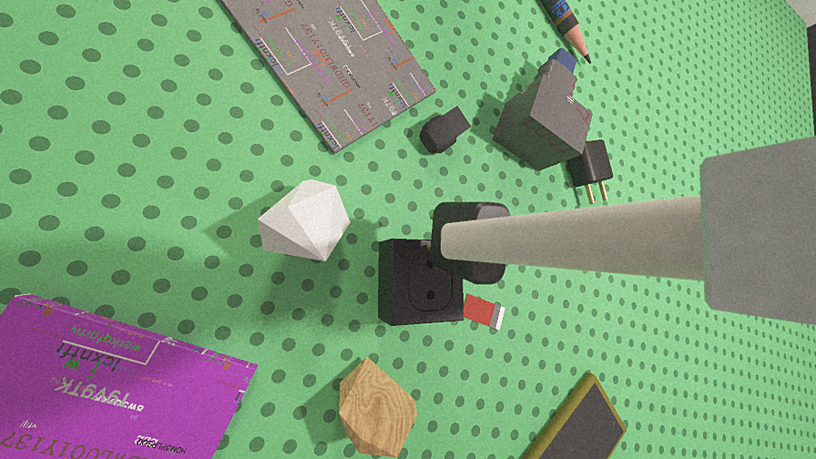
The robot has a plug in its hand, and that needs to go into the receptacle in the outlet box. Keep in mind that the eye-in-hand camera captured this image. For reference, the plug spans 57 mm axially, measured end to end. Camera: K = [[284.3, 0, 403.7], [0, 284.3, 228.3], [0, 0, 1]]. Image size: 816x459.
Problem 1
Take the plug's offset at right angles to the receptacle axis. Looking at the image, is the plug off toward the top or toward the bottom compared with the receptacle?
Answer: It's off toward the top of the image.
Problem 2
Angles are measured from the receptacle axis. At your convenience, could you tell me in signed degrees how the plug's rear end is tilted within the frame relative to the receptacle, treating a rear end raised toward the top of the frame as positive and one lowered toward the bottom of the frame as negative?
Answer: -12°
